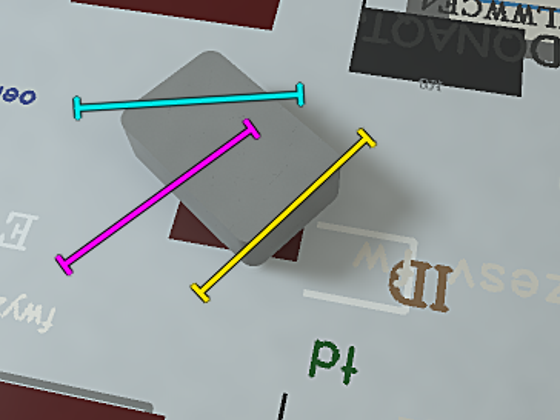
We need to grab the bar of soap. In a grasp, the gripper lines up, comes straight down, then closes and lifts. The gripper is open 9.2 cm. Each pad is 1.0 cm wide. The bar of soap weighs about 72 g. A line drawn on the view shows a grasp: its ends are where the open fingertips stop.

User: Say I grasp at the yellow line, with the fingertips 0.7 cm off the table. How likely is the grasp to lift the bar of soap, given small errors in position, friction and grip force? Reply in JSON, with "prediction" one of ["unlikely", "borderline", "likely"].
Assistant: {"prediction": "likely"}
